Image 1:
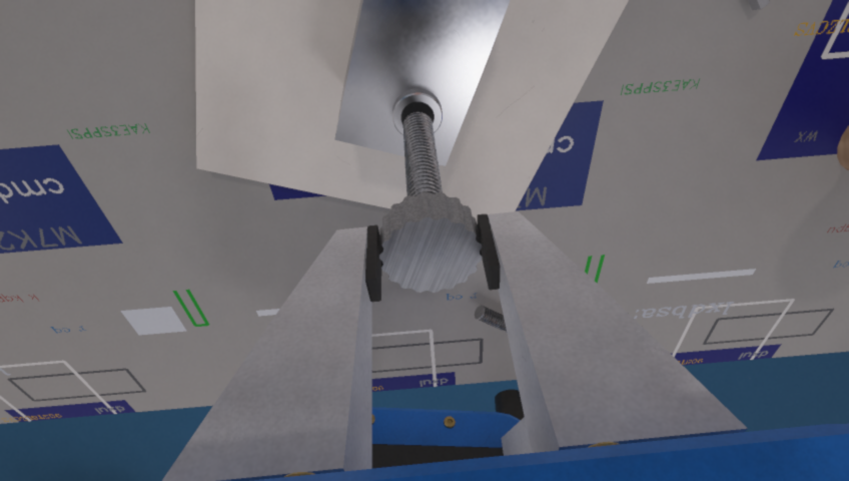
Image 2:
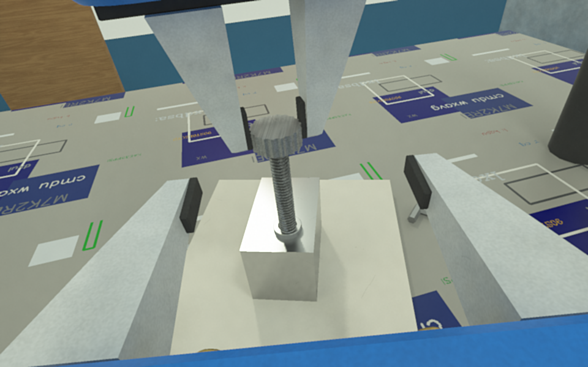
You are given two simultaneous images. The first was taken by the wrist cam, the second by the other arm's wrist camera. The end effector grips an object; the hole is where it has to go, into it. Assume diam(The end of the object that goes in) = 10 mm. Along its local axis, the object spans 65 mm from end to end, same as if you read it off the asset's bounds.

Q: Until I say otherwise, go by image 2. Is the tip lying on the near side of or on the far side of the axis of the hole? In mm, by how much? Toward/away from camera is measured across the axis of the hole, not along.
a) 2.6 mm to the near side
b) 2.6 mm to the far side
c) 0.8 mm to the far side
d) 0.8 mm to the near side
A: a

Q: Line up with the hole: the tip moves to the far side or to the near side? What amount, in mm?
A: far side, 2.6 mm

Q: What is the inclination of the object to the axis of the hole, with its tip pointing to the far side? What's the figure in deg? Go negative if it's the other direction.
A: 0

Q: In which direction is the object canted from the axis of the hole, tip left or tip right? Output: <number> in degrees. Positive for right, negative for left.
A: 0

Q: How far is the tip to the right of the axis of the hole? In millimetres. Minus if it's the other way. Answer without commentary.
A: 0.2
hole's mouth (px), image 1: x=417, y=117
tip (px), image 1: x=417, y=124
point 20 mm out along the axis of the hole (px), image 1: x=420, y=148
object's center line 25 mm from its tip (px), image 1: x=421, y=165
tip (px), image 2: x=288, y=227
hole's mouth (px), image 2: x=287, y=224
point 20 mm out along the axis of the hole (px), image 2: x=283, y=198
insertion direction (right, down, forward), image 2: [0.07, 0.79, 0.61]
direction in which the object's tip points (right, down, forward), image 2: [0.07, 0.79, 0.61]
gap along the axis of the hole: 0.2 mm
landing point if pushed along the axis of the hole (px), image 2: x=288, y=227
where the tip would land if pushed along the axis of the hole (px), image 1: x=417, y=124
